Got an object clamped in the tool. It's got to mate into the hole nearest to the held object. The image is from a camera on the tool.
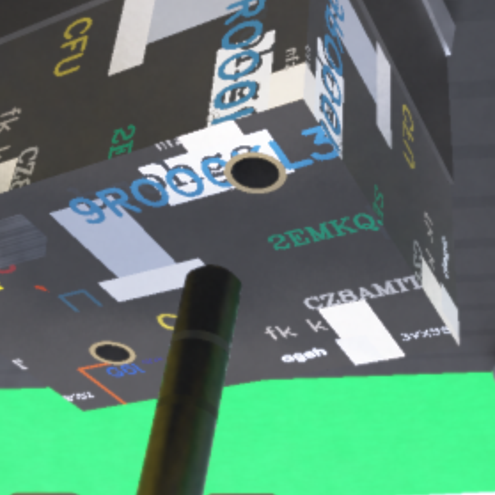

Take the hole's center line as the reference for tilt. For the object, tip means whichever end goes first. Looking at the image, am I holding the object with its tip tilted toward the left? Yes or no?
No

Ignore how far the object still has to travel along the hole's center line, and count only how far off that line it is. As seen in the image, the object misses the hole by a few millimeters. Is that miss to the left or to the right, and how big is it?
To the left, 3.5 mm

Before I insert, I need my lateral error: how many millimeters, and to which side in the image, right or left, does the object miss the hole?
3.5 mm, left

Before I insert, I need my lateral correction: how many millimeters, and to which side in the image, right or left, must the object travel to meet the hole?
3.5 mm, right

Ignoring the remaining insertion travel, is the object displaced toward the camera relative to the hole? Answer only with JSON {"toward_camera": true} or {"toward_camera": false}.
{"toward_camera": true}
